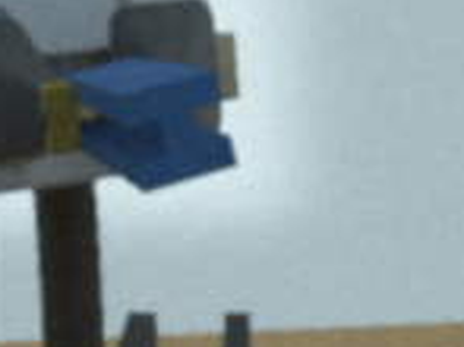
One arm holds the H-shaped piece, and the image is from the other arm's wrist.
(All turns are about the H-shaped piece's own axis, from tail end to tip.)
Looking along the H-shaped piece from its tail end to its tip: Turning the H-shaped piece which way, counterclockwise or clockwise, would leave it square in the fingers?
counterclockwise
